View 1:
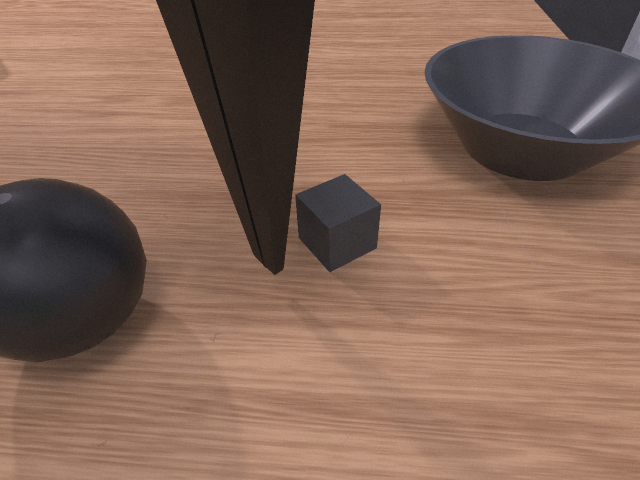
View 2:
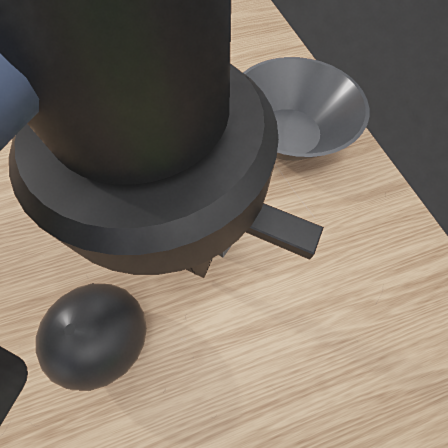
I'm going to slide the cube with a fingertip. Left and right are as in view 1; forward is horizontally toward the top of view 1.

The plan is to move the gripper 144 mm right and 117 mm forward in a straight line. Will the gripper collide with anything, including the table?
Yes
